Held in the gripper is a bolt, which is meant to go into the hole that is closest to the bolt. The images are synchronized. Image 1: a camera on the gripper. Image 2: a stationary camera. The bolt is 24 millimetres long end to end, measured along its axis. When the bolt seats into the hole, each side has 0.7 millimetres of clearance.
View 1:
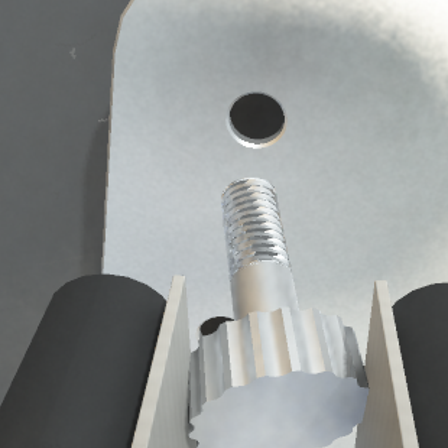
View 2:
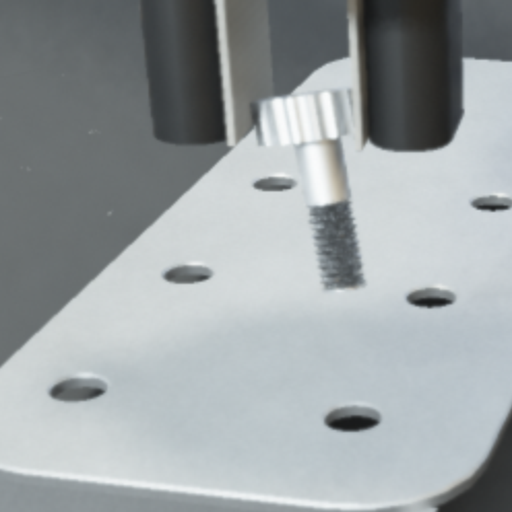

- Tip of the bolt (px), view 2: [344, 288]
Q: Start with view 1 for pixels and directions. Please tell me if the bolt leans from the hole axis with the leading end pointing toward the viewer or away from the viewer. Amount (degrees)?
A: 14° toward
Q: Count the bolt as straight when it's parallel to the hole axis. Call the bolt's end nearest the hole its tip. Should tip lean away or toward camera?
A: away
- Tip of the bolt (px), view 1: [248, 195]
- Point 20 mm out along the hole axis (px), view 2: [343, 275]
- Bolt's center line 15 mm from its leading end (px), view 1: [267, 317]
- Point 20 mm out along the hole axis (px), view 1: [246, 200]
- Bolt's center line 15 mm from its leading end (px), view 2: [322, 168]
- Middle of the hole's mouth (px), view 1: [256, 120]
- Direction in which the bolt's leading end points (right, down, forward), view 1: [-0.16, -0.64, 0.75]
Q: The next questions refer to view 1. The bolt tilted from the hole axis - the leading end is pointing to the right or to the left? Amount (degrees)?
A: 11° left
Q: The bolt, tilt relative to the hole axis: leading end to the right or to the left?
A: Left
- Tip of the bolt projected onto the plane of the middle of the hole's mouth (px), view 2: [353, 413]
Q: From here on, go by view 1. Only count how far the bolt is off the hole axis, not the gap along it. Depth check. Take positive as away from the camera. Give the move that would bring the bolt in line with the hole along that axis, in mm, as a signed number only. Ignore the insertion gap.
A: -0.7
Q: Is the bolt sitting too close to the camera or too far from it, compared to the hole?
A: Too far
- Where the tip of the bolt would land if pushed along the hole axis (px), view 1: [256, 125]
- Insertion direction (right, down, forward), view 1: [0.00, -0.42, 0.91]
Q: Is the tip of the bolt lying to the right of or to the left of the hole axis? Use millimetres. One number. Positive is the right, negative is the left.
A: 0.1
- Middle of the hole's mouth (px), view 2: [353, 416]
